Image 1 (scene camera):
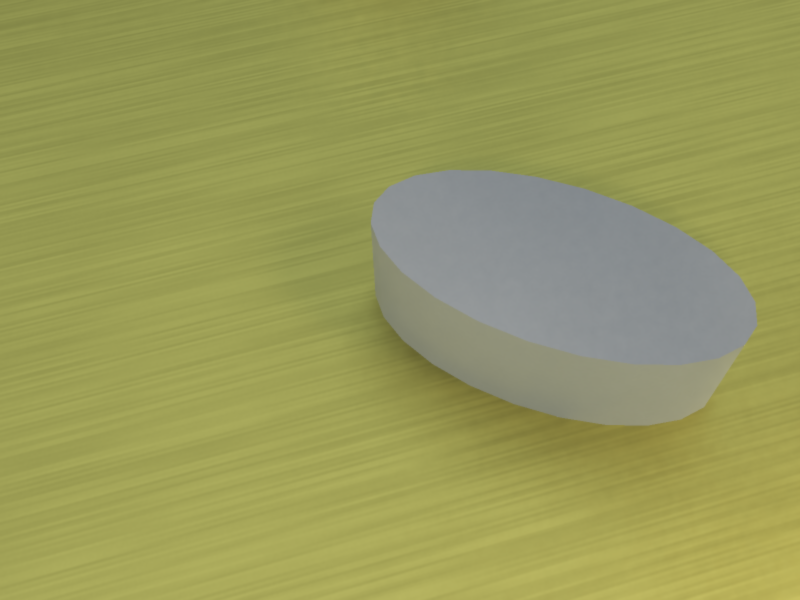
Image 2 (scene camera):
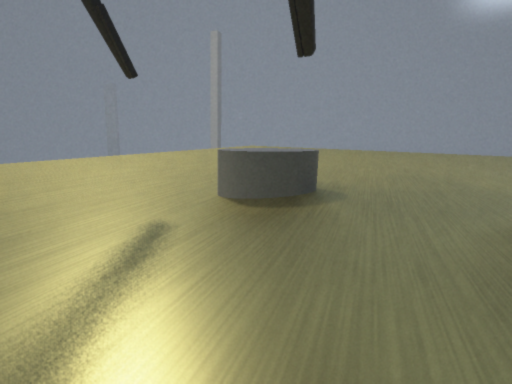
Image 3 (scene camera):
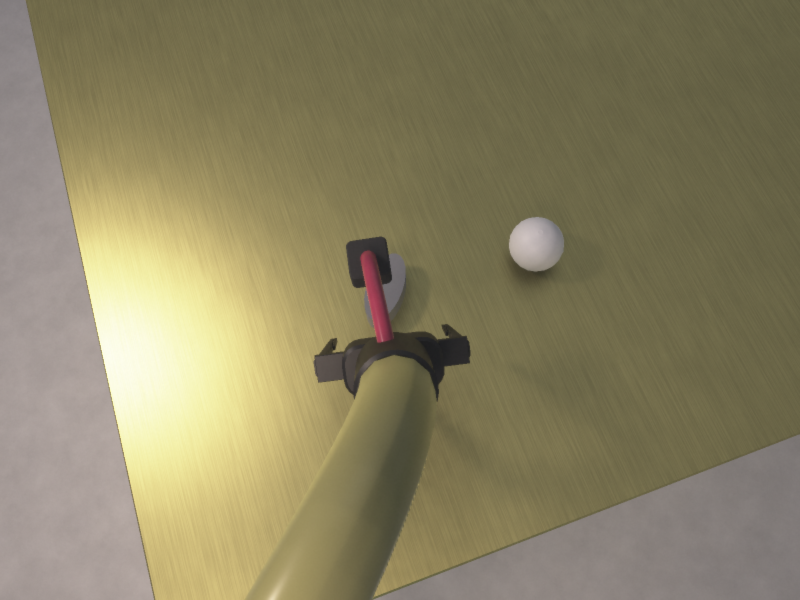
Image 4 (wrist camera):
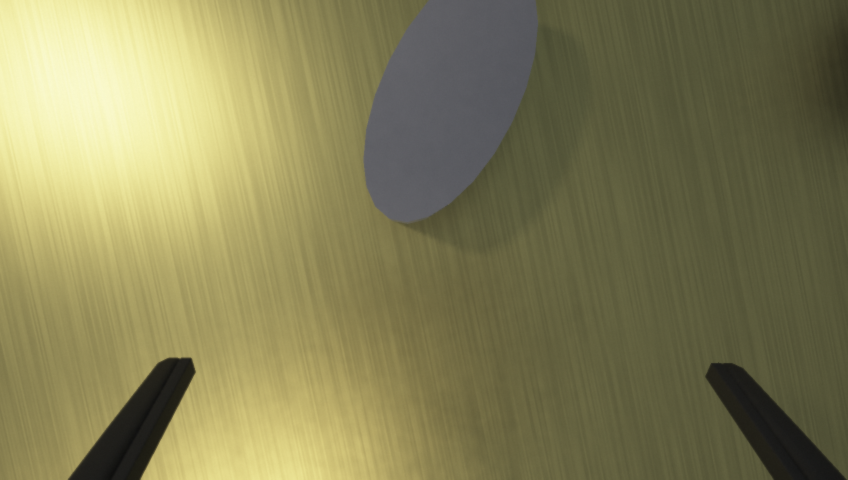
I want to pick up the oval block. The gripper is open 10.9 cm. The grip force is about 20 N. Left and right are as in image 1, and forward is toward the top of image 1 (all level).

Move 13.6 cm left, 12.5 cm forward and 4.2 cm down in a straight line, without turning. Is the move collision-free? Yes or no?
No
